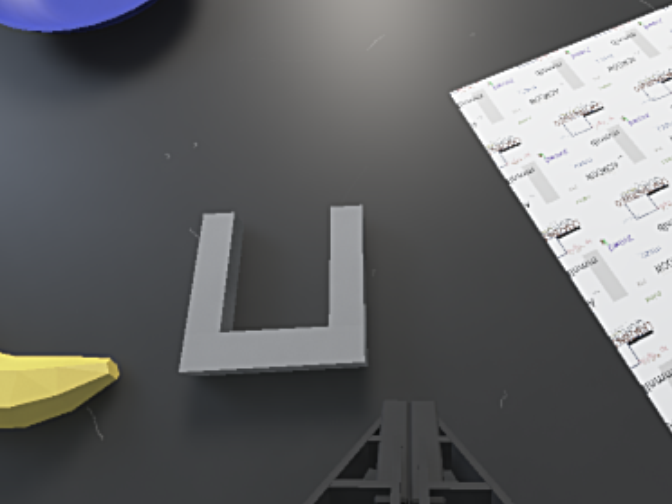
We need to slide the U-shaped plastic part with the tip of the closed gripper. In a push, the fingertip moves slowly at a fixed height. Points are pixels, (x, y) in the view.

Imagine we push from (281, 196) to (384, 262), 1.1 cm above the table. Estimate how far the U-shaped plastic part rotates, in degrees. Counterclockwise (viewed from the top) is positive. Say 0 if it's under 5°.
-35
